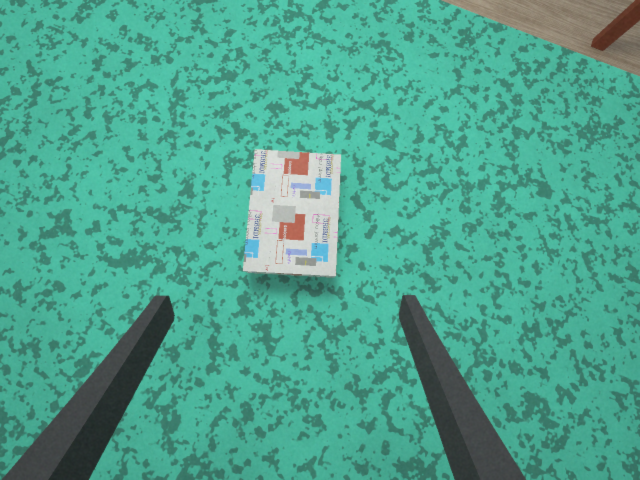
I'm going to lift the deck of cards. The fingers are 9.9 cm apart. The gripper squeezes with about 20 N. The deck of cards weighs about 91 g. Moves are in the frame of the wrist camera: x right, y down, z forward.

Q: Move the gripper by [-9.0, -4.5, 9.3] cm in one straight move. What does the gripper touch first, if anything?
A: The deck of cards

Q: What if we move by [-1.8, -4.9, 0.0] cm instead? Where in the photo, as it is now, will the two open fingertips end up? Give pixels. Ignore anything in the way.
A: [130, 190] and [359, 192]

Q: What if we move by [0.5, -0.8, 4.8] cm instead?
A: [220, 273] and [388, 273]
